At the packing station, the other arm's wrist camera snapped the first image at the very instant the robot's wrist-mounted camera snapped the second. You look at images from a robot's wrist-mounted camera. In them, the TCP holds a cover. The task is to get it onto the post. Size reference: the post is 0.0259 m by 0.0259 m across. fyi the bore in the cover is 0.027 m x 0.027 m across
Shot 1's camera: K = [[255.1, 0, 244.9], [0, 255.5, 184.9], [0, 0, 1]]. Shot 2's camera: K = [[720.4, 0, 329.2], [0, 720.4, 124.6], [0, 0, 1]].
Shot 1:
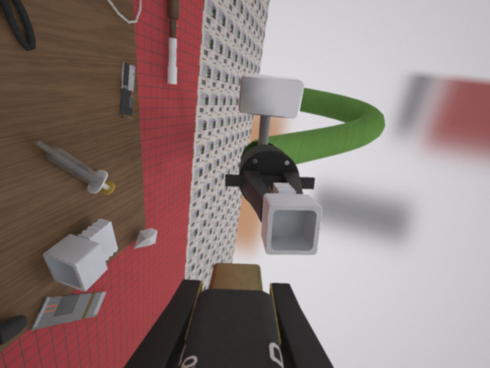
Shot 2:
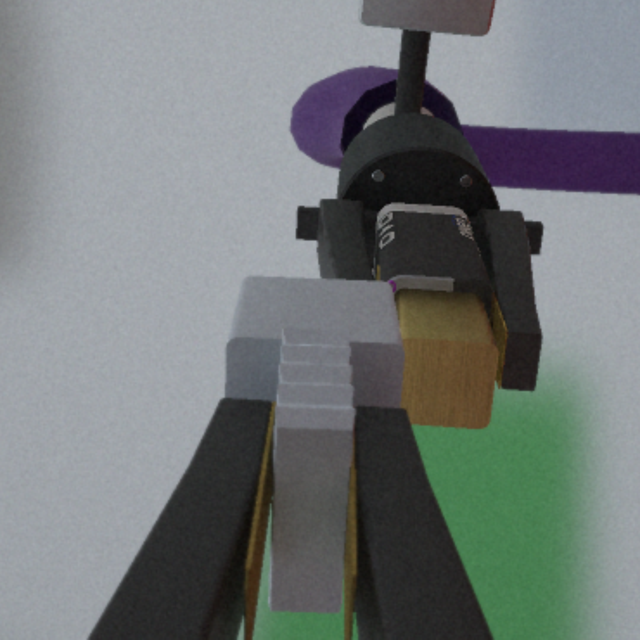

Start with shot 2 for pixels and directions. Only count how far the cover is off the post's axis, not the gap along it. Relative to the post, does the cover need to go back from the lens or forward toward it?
Back from the lens, 26.7 mm.
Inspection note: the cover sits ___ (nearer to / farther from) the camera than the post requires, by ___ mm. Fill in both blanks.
Nearer to, 26.7 mm
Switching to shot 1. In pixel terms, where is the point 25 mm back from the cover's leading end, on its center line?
(285, 216)
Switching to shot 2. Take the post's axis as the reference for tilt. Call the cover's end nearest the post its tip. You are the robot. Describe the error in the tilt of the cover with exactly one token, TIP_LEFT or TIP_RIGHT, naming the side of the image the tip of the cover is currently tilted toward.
TIP_LEFT
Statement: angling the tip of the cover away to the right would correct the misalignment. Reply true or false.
true
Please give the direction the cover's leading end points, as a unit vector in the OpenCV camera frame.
[-0.01, -0.26, 0.97]
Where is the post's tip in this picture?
(444, 384)
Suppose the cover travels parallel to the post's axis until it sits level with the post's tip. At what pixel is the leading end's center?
(319, 295)
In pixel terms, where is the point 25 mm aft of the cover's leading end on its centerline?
(312, 418)
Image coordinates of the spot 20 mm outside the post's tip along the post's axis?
(454, 435)
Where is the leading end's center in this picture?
(313, 345)
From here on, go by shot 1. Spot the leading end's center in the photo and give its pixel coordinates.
(293, 230)
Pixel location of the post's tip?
(236, 284)
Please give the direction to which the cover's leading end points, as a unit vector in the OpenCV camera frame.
[0.05, 0.24, -0.97]
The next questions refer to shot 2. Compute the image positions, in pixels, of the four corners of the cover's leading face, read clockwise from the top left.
(240, 274), (393, 281), (382, 412), (238, 406)
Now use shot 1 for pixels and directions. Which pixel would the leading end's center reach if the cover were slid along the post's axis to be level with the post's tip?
(301, 248)
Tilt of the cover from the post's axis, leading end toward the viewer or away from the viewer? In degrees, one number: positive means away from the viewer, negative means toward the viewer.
+1
